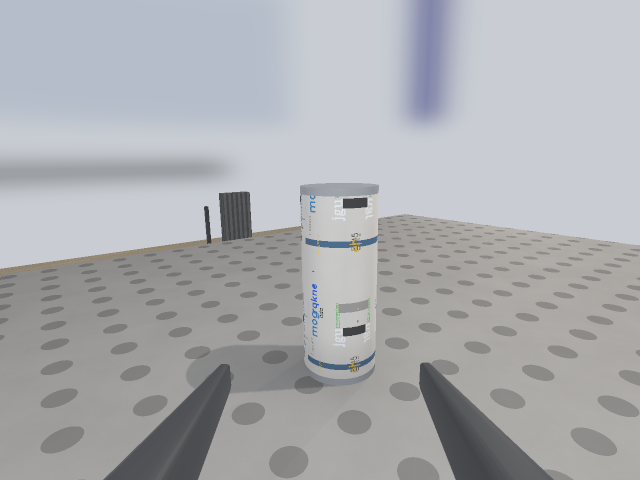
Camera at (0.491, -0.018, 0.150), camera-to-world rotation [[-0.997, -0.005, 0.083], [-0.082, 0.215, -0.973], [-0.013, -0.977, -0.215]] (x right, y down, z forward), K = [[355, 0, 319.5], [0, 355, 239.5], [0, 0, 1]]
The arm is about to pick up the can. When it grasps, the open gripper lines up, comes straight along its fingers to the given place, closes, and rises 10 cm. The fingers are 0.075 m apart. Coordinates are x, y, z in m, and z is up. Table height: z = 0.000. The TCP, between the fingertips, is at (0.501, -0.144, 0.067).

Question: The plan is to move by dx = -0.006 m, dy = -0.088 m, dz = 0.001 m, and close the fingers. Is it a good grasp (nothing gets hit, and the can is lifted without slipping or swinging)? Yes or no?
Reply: No
